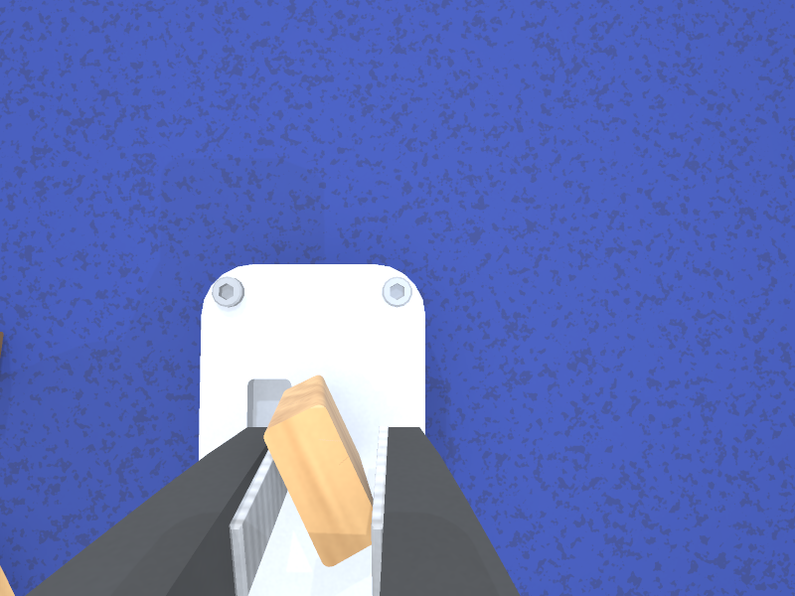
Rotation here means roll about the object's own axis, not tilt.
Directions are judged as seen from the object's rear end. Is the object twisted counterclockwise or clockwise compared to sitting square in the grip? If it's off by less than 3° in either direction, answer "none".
Counterclockwise
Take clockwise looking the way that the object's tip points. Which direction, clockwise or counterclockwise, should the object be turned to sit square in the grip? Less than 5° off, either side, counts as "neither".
Clockwise
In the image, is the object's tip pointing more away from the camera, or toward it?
Away
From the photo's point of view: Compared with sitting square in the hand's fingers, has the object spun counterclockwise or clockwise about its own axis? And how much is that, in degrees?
Counterclockwise, 25°
